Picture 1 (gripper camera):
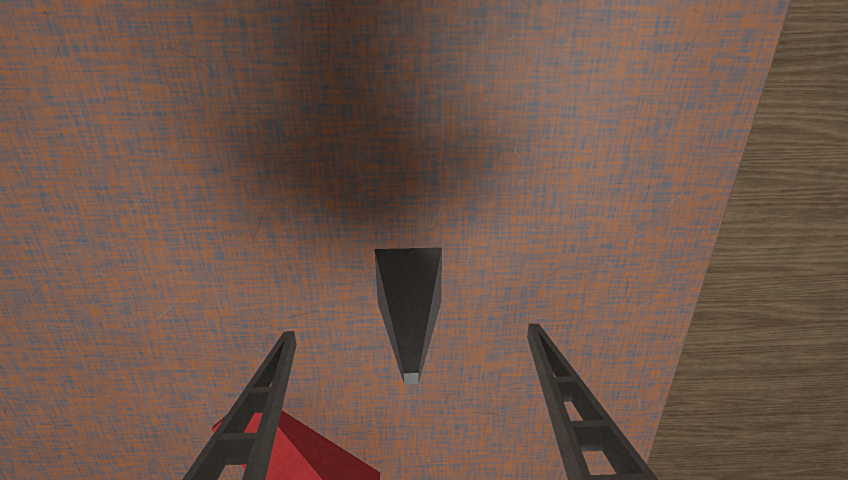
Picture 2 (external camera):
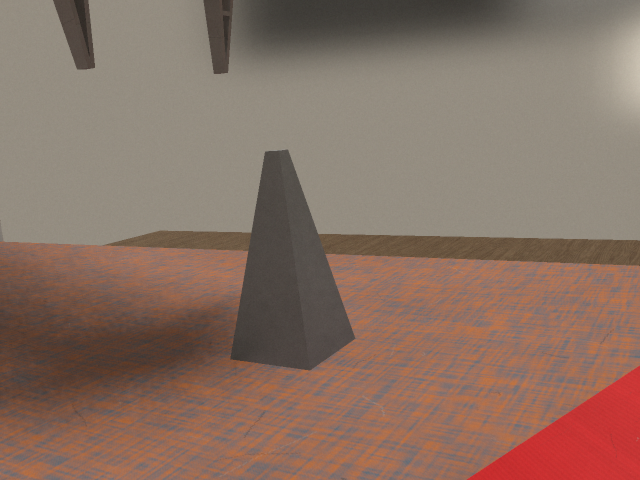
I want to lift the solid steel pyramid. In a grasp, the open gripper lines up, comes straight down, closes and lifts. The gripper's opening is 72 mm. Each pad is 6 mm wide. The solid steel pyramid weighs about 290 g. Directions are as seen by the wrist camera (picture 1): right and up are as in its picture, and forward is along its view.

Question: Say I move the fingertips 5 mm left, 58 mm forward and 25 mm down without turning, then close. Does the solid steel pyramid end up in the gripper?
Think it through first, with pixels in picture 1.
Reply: Open fingertips: (315, 373) and (488, 367)
Their height above the table: 71 mm
Way in: clear.
The fingers overlap it by 4 mm from their tips.
Width at the pads: 7 mm
Once gripped, the pads press on it about 10° from head-on.
Weight: about 290 g
Center of mass: (409, 301), 1 mm horizontally from the middle of where it's gripped
The pads can hold that.
Answer: Yes

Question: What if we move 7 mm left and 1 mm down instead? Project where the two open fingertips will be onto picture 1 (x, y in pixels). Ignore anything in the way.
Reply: (271, 341) and (504, 333)

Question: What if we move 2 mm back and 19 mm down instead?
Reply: (294, 401) and (528, 393)

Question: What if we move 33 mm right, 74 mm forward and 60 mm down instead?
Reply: (409, 442) and (569, 436)

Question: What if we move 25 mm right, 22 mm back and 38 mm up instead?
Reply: (367, 208) and (634, 202)

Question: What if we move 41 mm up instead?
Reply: (295, 204) and (527, 198)

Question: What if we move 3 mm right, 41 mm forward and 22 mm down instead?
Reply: (328, 376) and (514, 369)

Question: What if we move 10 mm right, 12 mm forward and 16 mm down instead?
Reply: (335, 379) and (551, 372)

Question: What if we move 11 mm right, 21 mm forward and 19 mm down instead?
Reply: (341, 380) and (547, 373)
